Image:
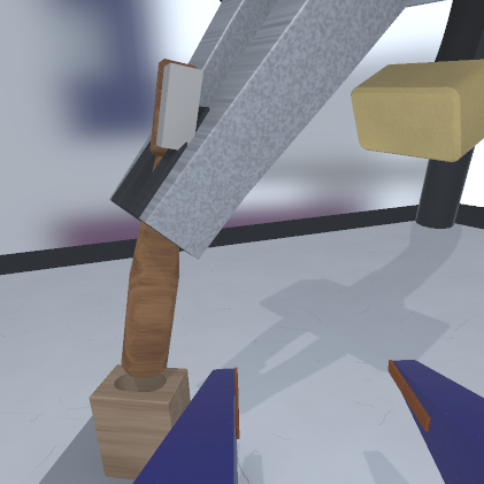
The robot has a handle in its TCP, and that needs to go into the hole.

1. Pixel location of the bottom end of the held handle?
(143, 373)
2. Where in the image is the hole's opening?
(140, 381)
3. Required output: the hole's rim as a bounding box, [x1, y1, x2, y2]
[114, 372, 166, 392]
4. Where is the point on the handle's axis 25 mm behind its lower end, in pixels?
(150, 313)
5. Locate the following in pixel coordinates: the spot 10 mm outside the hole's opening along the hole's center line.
(136, 358)
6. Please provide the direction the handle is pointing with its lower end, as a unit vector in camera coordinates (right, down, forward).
[-0.16, 0.92, 0.35]
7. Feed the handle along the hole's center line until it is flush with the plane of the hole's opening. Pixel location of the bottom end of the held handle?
(144, 382)
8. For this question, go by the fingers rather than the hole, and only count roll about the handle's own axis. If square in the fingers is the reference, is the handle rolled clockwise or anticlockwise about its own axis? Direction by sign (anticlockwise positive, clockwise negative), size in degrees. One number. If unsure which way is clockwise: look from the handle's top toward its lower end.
-14
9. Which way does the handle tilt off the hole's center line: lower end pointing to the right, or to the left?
left
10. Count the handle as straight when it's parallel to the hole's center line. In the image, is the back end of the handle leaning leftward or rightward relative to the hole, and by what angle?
Rightward, 13°
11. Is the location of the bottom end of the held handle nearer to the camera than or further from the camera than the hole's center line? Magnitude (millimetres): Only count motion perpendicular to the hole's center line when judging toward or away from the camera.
1.1 mm nearer
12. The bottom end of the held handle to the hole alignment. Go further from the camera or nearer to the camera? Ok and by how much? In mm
1.1 mm further
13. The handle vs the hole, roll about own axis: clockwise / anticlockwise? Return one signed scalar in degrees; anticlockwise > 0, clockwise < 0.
30
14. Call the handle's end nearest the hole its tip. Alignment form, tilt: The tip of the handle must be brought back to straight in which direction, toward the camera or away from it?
The tip must be brought back 3° toward the camera.
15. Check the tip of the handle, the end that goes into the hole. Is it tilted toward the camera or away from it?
Away from it
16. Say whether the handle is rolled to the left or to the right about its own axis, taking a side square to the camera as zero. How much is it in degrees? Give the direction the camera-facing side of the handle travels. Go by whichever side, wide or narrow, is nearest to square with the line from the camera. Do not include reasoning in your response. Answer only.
12° right
